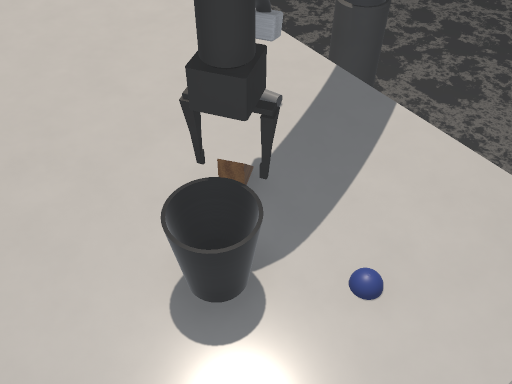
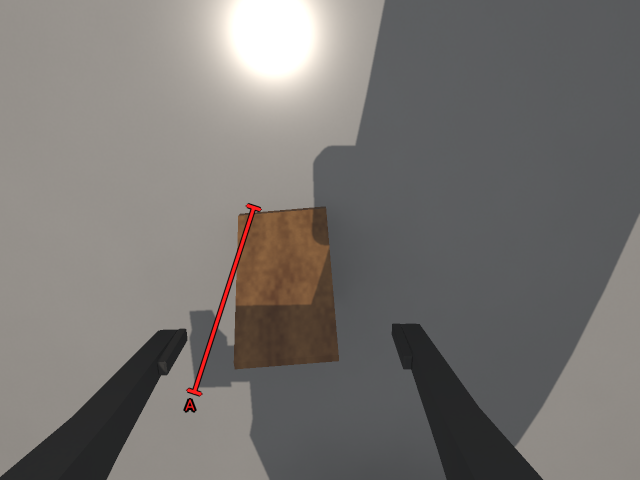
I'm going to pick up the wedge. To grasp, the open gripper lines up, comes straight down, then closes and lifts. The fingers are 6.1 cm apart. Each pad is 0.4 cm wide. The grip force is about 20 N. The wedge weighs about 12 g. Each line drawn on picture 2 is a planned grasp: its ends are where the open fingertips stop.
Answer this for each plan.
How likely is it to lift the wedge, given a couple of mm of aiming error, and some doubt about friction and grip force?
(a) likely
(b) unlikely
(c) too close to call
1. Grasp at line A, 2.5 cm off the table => b
